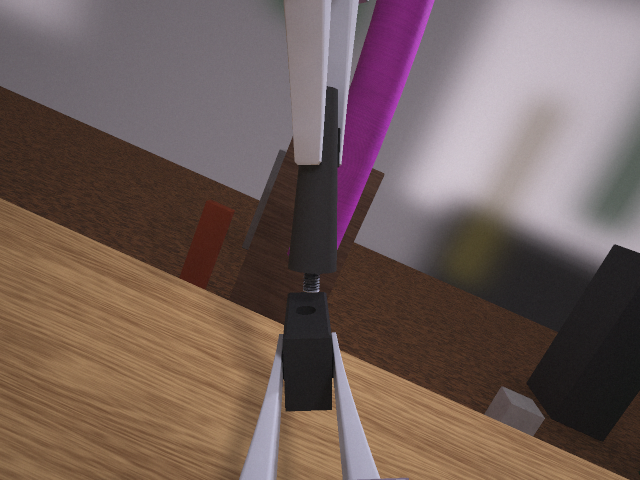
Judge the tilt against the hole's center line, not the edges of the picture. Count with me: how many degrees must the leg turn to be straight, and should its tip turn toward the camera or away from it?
8 degrees, away from the camera.
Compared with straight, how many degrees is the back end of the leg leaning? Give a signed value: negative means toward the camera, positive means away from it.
+8°
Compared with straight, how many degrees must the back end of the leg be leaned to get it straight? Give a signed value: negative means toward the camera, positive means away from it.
-8°
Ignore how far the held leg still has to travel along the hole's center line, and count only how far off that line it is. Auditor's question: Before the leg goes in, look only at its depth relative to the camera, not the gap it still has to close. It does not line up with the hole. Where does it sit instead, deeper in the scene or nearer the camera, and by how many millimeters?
Deeper in the scene, 7.0 mm
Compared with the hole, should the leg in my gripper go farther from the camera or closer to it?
It should go closer to the camera.
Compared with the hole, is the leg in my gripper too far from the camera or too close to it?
It's too far from the camera.
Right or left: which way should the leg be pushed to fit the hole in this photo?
It should be pushed to the left.
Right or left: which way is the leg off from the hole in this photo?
It's off to the right.
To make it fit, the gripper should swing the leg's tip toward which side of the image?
Right
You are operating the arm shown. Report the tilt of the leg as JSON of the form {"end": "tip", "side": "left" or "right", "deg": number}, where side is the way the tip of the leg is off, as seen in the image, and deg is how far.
{"end": "tip", "side": "left", "deg": 4}
